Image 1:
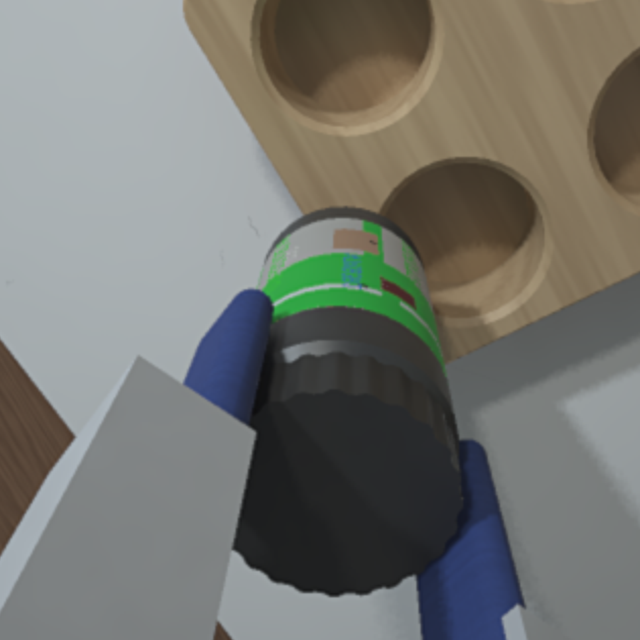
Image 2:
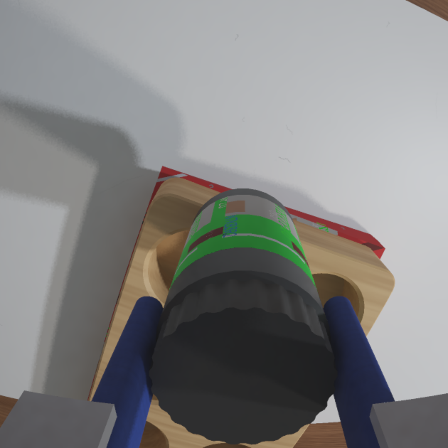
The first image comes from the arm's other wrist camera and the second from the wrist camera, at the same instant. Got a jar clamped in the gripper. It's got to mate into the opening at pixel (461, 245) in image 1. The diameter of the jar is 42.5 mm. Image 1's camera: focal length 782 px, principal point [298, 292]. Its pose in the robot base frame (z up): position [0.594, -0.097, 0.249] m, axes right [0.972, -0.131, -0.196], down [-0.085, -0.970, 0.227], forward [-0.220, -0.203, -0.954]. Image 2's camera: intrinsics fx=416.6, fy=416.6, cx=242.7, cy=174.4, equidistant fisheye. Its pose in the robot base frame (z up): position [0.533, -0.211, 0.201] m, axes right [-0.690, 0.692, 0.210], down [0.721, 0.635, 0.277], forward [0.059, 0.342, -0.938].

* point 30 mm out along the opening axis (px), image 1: [472, 286]
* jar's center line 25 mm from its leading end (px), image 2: [243, 263]

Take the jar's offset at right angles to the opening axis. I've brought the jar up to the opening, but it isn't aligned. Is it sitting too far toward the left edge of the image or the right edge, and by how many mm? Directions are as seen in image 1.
The left edge, 31.5 mm

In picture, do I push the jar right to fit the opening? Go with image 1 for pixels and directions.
Yes

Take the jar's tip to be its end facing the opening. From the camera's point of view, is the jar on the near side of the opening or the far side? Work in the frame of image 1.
The far side.

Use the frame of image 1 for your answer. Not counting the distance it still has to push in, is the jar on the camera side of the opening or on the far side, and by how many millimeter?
On the far side, 4.0 mm.

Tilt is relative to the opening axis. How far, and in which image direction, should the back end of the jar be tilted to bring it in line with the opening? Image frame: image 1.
2° to the left

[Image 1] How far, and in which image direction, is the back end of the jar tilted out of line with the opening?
2° to the right
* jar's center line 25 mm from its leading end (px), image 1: [341, 324]

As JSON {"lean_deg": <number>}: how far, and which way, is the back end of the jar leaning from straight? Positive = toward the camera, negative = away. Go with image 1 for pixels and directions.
{"lean_deg": -2}

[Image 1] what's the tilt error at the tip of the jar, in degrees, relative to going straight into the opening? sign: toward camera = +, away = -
+2°
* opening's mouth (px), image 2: [195, 276]
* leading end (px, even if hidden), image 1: [343, 282]
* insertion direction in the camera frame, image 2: [-0.05, -0.22, 0.97]
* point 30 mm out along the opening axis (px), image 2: [191, 311]
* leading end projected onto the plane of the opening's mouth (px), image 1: [345, 265]
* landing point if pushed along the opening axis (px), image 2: [241, 226]
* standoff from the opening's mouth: 13.1 mm
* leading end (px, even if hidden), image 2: [243, 237]

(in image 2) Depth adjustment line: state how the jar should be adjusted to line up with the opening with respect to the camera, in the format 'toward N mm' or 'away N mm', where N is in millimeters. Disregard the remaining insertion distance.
away 24.5 mm
